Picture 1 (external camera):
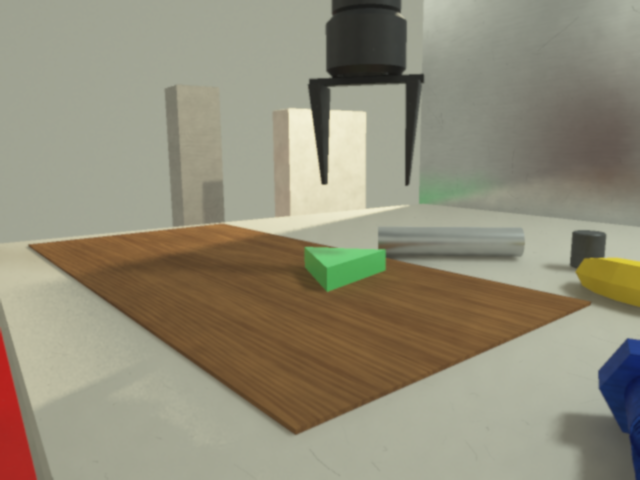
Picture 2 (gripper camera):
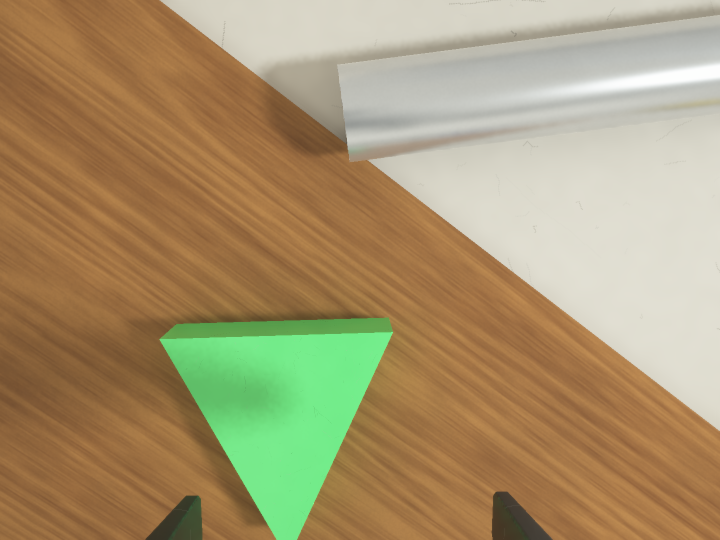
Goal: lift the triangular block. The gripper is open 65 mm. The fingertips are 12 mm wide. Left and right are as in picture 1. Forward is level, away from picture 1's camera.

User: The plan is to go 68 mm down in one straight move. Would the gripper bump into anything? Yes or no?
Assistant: Yes
